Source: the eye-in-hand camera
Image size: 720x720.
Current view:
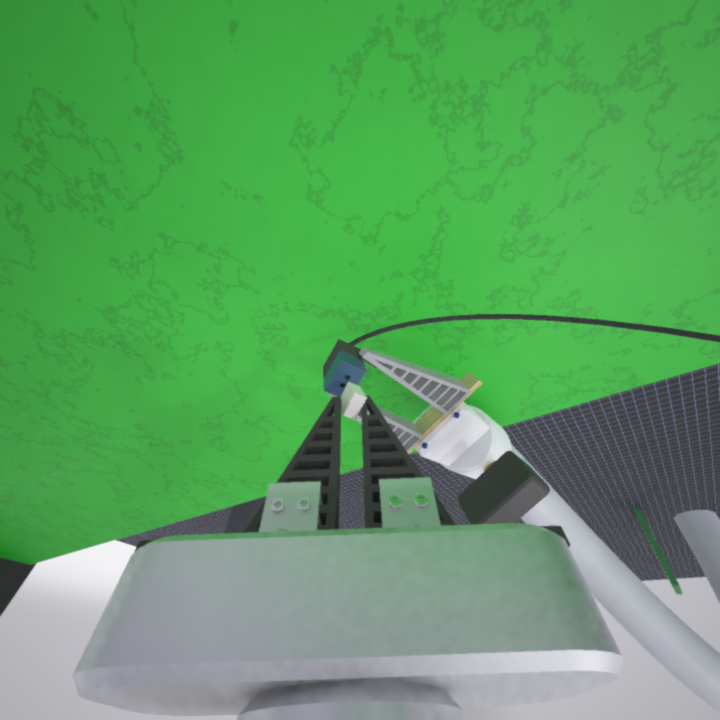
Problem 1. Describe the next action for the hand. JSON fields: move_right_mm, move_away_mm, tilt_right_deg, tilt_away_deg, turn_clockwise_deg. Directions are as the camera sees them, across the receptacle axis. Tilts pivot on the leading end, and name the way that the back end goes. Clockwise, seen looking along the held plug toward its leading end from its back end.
{"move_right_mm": 0.3, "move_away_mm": -2.4, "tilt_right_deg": -7, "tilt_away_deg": 12, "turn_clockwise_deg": 1}
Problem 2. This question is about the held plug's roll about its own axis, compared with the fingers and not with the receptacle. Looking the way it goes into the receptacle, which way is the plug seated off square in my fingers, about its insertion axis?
Clockwise
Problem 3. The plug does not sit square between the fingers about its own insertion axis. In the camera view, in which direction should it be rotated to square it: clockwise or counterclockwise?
Counterclockwise
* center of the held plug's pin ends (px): (345, 386)
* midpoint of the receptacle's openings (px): (344, 381)
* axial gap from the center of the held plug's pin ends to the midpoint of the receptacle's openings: 1.0 mm
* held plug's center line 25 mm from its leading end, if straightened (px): (349, 417)
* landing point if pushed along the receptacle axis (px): (344, 385)
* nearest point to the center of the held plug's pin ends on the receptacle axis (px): (345, 382)
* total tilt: 14 degrees
